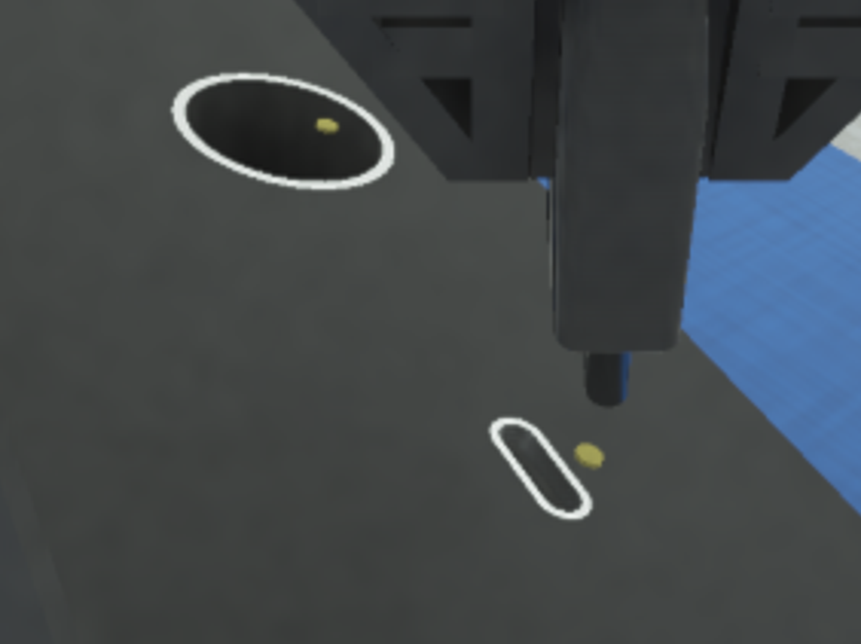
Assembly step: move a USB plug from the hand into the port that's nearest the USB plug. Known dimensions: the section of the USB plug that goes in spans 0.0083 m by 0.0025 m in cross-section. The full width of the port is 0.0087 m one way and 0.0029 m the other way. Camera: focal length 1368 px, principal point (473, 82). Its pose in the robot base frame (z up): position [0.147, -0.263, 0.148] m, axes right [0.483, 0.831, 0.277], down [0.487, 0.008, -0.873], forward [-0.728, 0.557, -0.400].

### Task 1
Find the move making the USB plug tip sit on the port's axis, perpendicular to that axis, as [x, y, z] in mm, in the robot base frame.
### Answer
[-3.2, 1.6, 0.0]
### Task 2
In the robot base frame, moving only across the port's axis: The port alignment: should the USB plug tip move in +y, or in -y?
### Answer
+y
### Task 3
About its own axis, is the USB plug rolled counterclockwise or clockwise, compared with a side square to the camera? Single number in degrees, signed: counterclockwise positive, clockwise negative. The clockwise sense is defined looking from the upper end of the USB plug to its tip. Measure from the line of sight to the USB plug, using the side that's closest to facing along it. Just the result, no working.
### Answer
8
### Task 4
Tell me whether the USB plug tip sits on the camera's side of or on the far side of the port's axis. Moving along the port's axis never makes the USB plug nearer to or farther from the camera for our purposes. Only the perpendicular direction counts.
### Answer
camera's side
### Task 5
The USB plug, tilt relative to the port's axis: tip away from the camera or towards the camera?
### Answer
away
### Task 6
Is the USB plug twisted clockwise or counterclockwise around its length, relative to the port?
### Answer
clockwise
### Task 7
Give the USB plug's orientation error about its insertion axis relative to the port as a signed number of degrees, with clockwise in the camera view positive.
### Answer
29°
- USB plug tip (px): (602, 358)
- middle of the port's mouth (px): (539, 466)
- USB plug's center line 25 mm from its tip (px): (628, 20)
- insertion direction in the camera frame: [-0.28, 0.87, 0.40]
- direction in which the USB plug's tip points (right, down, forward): [0.00, 0.82, 0.57]
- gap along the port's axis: 12.0 mm
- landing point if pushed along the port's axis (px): (545, 503)
